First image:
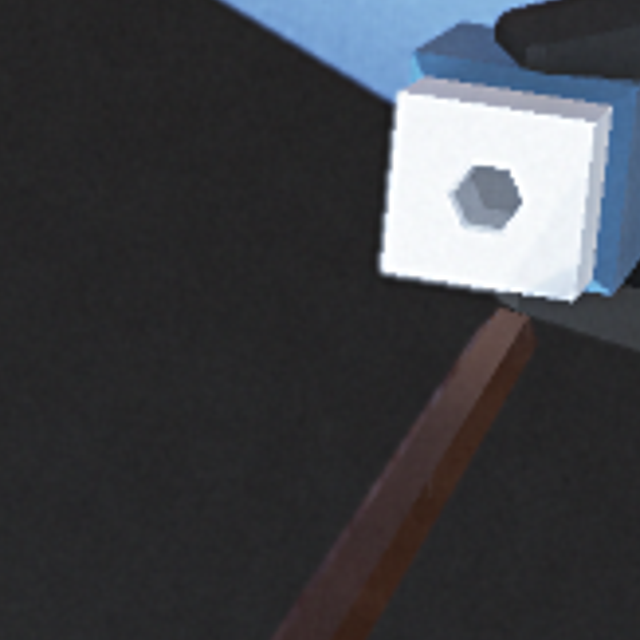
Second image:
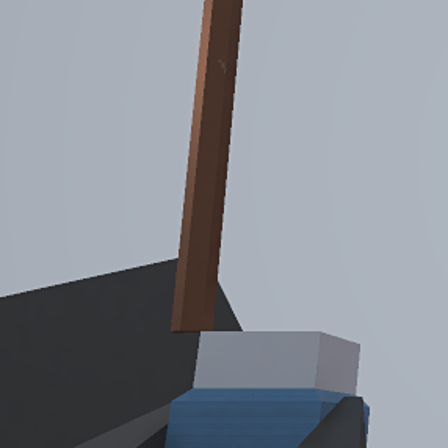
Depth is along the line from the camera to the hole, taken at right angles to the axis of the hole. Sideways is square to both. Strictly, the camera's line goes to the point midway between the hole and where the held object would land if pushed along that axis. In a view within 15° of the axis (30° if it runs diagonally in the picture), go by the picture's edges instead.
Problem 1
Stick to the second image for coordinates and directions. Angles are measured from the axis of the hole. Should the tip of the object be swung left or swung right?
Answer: It should be swung left.

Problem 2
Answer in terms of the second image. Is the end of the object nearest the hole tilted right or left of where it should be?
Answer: right

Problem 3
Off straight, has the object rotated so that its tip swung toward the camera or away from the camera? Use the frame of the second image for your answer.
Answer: Away from the camera

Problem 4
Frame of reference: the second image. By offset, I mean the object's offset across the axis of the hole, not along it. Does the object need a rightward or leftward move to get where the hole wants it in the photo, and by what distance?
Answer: Rightward, 10.5 mm

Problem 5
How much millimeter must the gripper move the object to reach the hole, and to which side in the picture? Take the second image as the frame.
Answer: 10.5 mm to the right
